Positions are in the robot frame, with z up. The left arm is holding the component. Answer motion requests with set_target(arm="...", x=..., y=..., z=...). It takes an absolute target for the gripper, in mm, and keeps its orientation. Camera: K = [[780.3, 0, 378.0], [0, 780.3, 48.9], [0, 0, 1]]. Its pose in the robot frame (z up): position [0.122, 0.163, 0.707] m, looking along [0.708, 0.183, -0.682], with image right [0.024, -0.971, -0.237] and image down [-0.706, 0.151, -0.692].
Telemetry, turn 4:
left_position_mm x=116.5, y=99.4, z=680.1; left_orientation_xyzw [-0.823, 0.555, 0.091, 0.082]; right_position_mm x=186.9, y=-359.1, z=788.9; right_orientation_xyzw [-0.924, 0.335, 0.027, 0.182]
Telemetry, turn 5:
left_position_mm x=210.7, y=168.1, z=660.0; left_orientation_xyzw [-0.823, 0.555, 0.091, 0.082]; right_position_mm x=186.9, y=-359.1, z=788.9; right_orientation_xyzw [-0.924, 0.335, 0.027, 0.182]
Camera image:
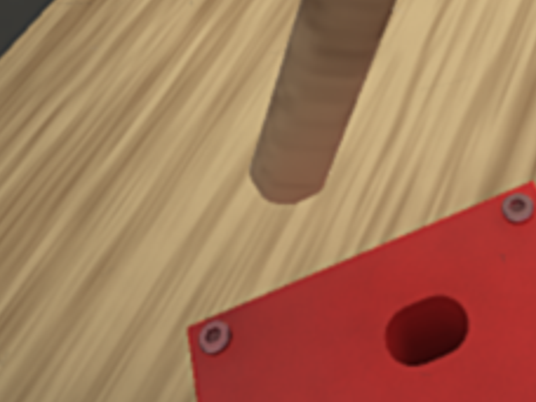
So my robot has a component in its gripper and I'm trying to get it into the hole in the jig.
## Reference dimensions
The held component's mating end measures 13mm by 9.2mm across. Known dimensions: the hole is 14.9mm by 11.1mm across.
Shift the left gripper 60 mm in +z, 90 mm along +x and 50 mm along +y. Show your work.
Now at x=210.7, y=168.1, z=660.0
Move by x=90.0, y=50.0, z=60.0
x: 210.7 + 90.0 = 300.7
y: 168.1 + 50.0 = 218.1
z: 660.0 + 60.0 = 720.0
Final answer: set_target(arm="left", x=300.7, y=218.1, z=720.0)
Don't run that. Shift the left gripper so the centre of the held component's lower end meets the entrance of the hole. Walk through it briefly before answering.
Now at x=210.7, y=168.1, z=660.0
Move by x=-15.3, y=-19.9, z=-23.1
x: 210.7 - 15.3 = 195.4
y: 168.1 - 19.9 = 148.2
z: 660.0 - 23.1 = 636.9
Final answer: set_target(arm="left", x=195.4, y=148.2, z=636.9)
